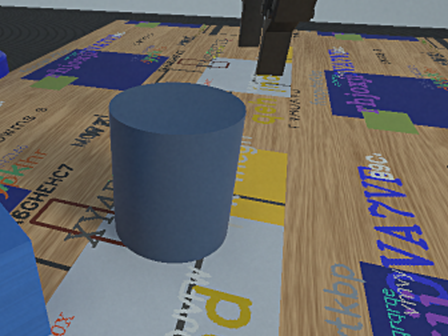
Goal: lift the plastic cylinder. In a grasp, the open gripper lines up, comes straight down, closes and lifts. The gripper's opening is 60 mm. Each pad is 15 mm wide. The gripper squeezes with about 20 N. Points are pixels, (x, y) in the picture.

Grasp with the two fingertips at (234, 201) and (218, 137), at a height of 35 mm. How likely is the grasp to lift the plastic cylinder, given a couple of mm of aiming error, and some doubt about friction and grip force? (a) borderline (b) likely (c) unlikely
a
